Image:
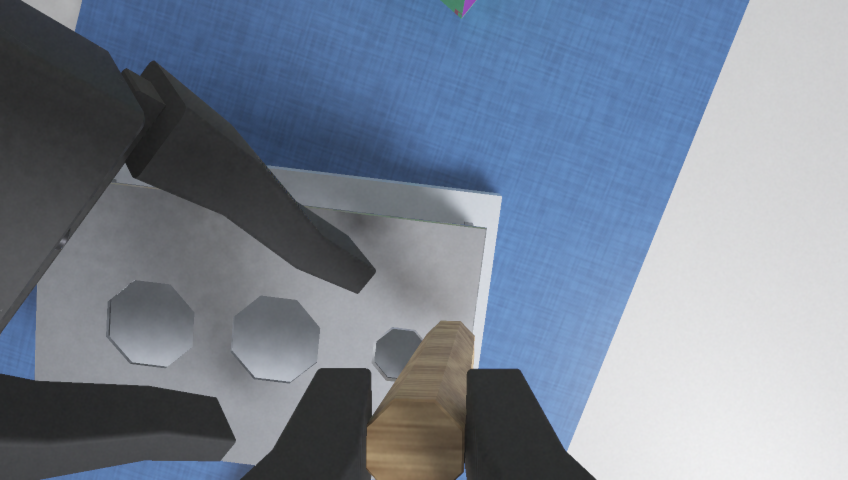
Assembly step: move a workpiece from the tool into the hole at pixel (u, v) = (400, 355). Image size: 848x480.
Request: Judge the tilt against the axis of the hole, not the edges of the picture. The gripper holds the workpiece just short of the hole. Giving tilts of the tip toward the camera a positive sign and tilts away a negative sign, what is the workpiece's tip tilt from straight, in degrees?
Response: -9°

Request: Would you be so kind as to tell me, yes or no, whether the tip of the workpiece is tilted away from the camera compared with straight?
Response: Yes

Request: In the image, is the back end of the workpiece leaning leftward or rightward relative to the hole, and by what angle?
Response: Leftward, 5°

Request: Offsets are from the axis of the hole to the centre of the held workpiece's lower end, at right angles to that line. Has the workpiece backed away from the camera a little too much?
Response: No

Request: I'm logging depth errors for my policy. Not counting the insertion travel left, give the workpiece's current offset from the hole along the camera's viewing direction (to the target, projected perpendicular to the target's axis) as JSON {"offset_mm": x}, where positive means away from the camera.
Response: {"offset_mm": -8.9}

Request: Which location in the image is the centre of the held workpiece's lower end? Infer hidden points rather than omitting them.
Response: x=450, y=344

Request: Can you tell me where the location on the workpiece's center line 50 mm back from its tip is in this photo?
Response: x=437, y=381

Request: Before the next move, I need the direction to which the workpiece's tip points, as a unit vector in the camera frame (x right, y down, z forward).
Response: [0.09, 0.01, 1.00]

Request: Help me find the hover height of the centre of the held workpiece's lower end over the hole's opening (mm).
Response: 13.7 mm

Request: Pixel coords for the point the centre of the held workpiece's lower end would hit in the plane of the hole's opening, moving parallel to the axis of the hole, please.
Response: x=449, y=330
